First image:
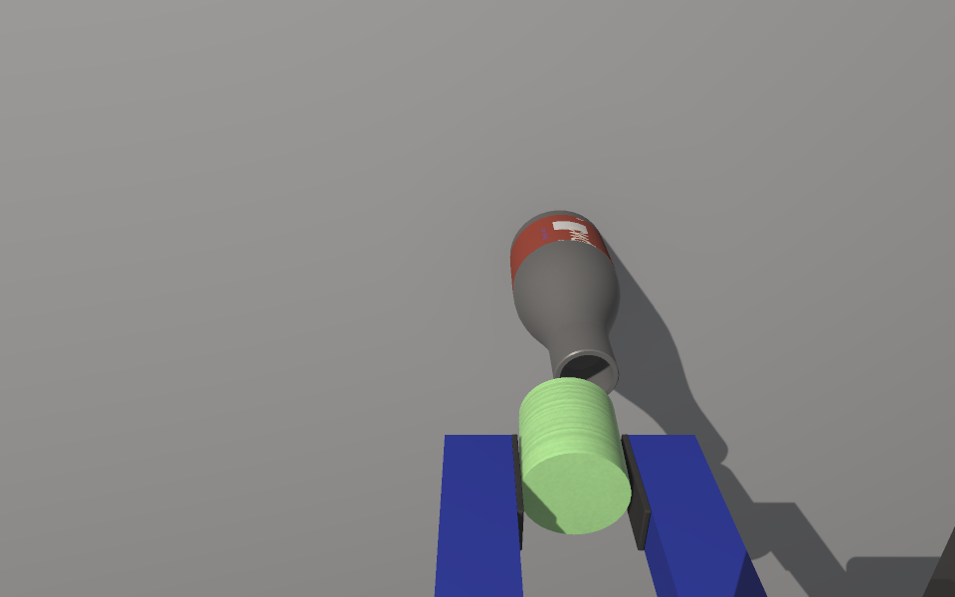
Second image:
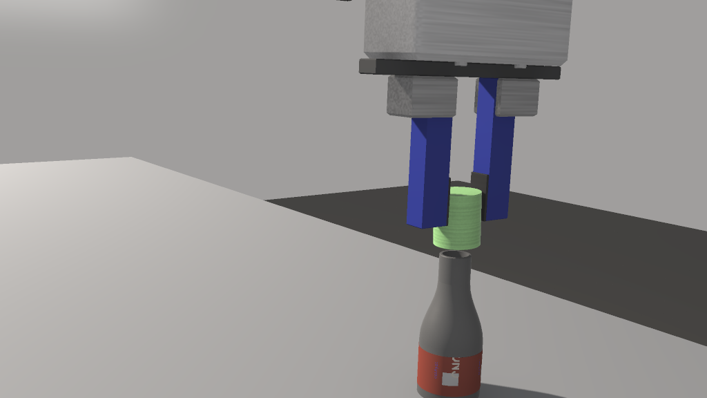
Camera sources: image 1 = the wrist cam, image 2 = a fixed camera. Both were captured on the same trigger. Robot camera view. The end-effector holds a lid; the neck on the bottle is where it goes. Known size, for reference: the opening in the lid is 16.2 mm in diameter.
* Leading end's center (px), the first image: (566, 415)
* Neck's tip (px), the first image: (586, 377)
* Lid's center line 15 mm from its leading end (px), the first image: (571, 462)
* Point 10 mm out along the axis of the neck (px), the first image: (593, 404)
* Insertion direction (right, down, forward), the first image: [0.01, -0.49, 0.87]
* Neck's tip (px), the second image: (455, 254)
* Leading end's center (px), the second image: (456, 243)
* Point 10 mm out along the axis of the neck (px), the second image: (456, 232)
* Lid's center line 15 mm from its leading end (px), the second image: (457, 211)
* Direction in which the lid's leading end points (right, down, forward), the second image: [0.01, 0.98, 0.21]
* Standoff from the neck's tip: 6.6 mm
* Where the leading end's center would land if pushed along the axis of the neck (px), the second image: (455, 258)
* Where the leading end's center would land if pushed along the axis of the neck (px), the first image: (563, 397)
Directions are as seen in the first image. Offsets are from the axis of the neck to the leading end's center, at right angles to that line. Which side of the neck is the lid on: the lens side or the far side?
the far side
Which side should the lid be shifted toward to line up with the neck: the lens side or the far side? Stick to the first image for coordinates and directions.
the lens side
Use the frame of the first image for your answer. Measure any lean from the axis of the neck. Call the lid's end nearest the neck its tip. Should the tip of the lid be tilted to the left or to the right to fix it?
The tip should be tilted to the left.
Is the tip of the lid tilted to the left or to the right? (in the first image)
The tip is tilted to the right.
